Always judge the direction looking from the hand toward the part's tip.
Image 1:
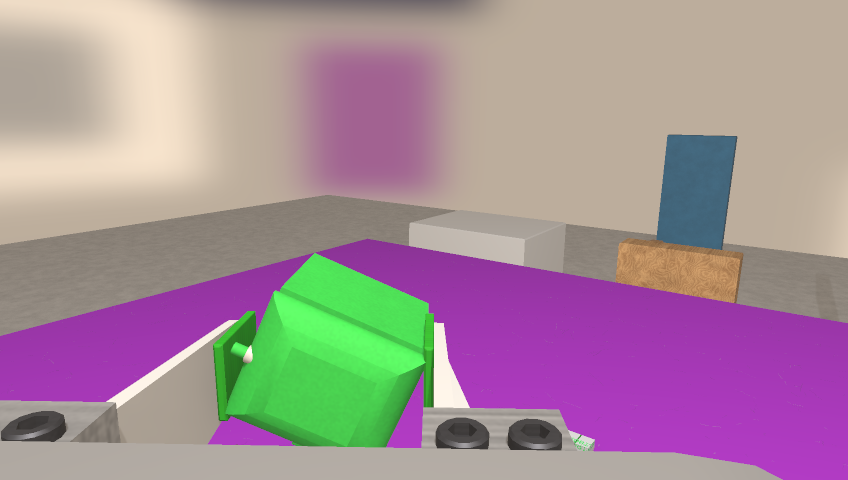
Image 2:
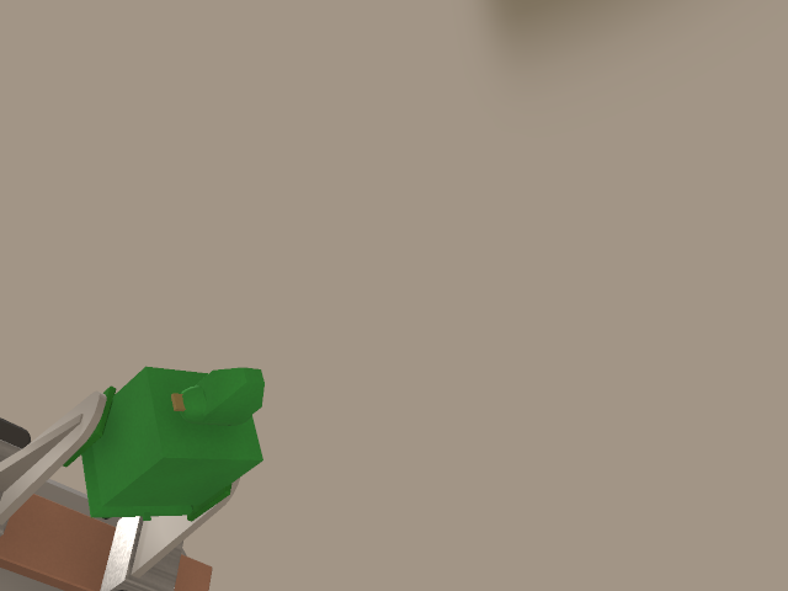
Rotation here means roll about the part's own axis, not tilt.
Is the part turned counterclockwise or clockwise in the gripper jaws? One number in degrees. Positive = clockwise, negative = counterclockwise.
24
